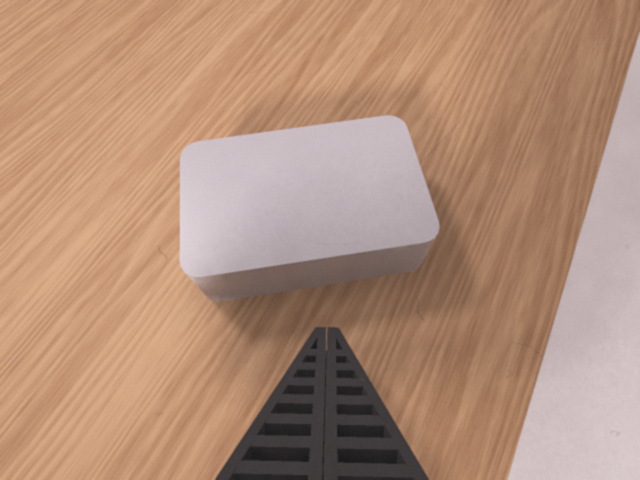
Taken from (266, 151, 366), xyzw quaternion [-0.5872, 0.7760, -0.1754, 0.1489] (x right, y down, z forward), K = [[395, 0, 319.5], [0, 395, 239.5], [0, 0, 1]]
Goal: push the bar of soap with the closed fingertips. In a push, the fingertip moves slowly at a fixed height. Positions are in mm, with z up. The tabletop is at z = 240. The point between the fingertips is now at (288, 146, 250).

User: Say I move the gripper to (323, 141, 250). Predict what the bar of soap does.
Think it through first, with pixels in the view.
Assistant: The push goes from (327, 351) to (310, 242).
In the view, it goes mostly up.
The center of mass is at (304, 206).
The push's line passes through the center of mass.
Pushing up, through the center of mass, slides it with almost no turn.
Answer: It slides along with almost no turn.
